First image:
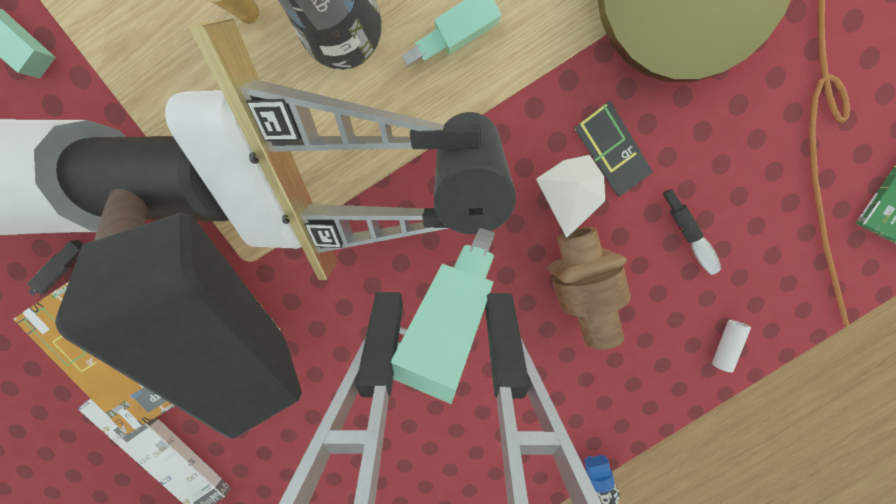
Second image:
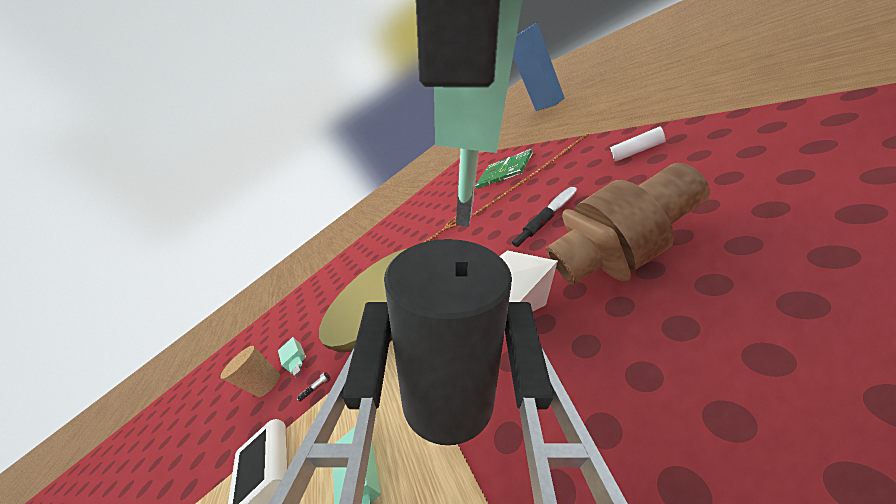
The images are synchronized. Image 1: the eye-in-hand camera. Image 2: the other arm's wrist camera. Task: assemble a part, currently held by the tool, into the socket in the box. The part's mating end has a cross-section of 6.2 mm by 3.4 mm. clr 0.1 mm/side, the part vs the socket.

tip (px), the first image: (486, 233)
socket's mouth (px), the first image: (476, 211)
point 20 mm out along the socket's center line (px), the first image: (479, 242)
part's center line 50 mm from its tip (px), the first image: (440, 340)
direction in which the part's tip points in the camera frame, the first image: [0.35, -0.66, 0.66]
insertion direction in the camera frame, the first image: [0.00, -0.68, 0.73]
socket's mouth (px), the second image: (462, 268)
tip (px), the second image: (464, 217)
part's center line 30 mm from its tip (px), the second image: (473, 104)
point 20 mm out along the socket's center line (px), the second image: (464, 201)
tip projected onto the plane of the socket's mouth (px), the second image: (462, 262)
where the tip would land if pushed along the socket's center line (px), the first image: (483, 211)
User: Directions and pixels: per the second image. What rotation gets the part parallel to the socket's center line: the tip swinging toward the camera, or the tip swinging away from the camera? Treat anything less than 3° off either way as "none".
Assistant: toward
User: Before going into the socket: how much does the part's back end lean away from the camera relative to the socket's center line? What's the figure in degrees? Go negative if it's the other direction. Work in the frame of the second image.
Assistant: -20.5
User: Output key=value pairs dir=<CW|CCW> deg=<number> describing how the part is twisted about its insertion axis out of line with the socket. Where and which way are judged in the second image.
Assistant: dir=CW deg=10.1
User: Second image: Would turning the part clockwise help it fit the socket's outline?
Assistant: No.
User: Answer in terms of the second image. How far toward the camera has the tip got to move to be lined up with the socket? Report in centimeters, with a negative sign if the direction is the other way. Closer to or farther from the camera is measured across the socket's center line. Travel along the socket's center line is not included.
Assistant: 0.31
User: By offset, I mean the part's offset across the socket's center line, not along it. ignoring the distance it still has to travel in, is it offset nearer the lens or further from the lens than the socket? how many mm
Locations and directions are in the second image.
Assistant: further from the lens, 3.1 mm
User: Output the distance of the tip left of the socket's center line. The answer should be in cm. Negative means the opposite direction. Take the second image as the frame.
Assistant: -0.02
